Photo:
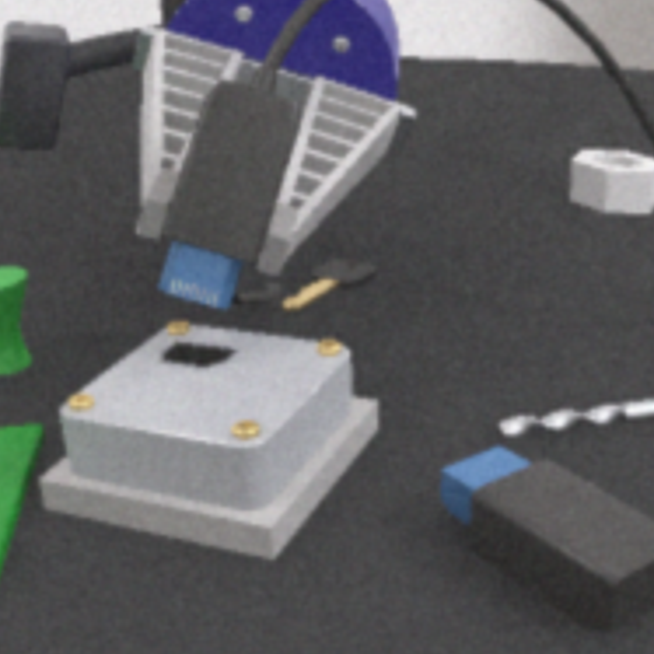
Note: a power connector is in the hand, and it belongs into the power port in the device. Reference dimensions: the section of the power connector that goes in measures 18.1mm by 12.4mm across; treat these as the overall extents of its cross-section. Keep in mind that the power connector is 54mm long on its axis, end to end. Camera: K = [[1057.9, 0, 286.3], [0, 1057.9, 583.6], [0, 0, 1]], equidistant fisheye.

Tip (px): (193, 298)
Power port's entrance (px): (195, 355)
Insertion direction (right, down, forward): [0.05, 0.81, 0.59]
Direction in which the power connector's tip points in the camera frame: [-0.31, 0.90, 0.32]
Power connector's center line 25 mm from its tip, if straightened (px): (184, 203)
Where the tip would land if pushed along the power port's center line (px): (199, 358)
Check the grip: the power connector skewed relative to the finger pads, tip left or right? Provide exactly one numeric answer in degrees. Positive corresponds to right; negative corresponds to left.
0.0
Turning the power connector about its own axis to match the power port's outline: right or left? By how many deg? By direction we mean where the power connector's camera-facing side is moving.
24.1° left
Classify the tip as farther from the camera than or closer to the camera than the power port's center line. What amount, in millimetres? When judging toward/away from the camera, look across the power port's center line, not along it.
Unclear from this view: probably between 5.0 mm closer and 5.0 mm farther. A closer look or another angle would help.
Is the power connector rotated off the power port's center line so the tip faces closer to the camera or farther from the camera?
Closer
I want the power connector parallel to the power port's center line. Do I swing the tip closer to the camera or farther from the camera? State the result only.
Farther
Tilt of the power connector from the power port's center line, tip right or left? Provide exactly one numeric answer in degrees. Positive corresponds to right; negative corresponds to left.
-22.5
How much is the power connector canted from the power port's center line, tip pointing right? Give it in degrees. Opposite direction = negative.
-22.5
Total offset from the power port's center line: 2.4 mm
